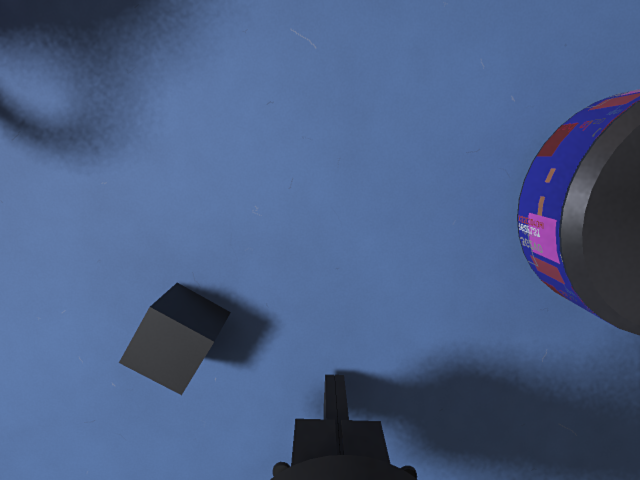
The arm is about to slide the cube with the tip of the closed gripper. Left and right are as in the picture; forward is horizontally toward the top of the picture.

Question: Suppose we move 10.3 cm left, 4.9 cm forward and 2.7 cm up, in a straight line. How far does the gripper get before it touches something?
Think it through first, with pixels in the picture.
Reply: Path of the gripper's tip: [333, 392] to [33, 316]
Height above the table: 0.4 cm to 3.1 cm
After 4.7 cm, a finger hits the cube at [203, 358].
Answer: About 4.7 cm
